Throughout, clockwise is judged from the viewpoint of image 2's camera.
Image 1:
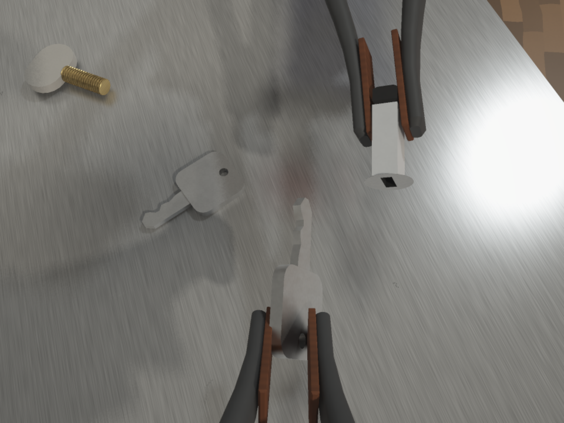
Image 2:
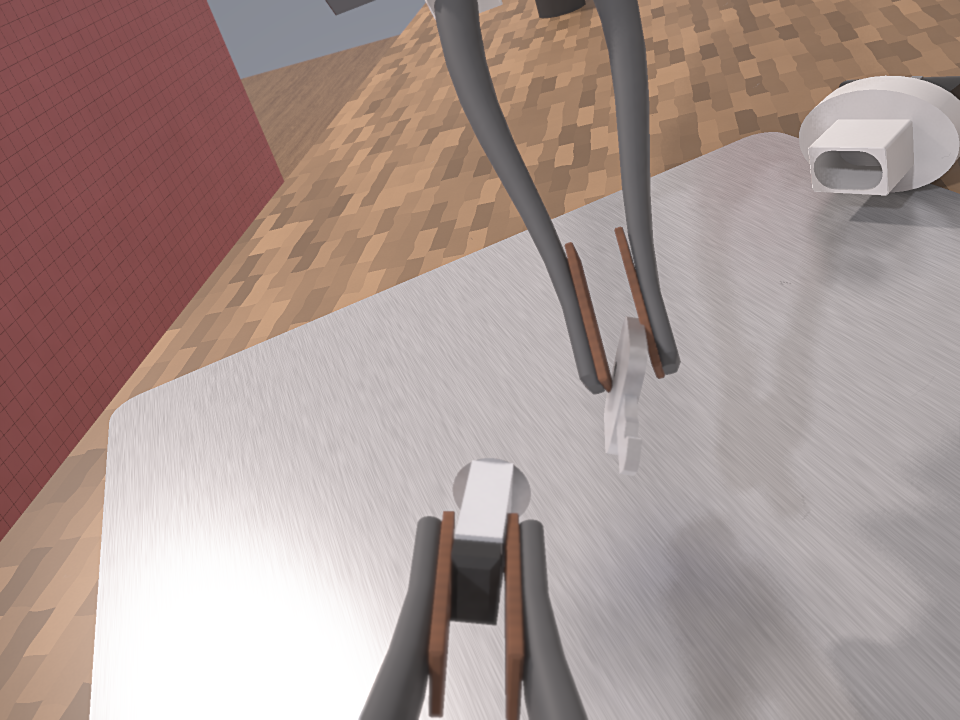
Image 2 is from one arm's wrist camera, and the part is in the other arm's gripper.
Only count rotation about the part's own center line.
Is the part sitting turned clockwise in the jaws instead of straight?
Yes
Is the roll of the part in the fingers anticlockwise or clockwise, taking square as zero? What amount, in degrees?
Clockwise, 28°
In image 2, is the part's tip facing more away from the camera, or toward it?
Toward
